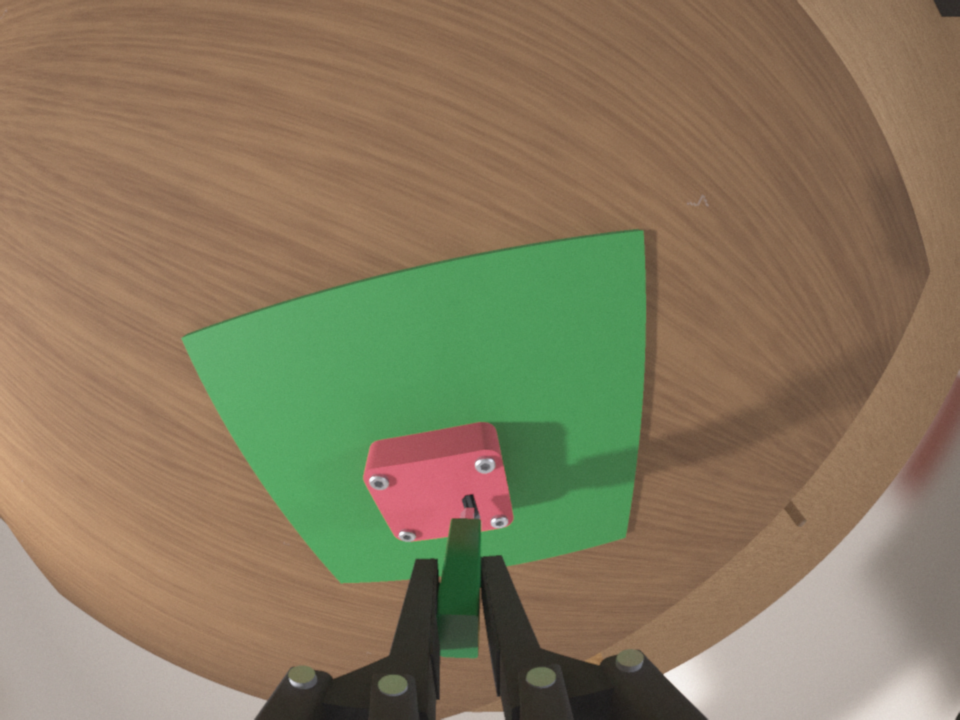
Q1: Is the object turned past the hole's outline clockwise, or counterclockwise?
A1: clockwise

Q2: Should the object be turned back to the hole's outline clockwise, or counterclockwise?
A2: counterclockwise

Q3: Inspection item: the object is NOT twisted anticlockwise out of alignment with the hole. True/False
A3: True

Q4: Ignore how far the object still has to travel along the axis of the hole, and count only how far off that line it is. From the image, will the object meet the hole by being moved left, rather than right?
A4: No

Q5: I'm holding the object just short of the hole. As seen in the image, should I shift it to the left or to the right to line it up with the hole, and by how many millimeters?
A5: To the right, 1.6 mm

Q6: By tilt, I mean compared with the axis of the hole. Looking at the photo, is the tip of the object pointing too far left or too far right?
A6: It's pointing too far right.

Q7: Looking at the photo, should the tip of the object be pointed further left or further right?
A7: It should be pointed further left.

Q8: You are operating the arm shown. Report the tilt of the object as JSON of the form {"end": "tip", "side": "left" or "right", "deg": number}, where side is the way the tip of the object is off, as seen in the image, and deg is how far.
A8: {"end": "tip", "side": "right", "deg": 5}

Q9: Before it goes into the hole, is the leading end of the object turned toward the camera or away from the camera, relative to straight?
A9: away

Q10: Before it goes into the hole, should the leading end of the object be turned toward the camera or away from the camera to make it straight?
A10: toward

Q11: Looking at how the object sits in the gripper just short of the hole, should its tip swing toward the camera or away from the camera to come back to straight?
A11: Its tip should swing 20° toward the camera.
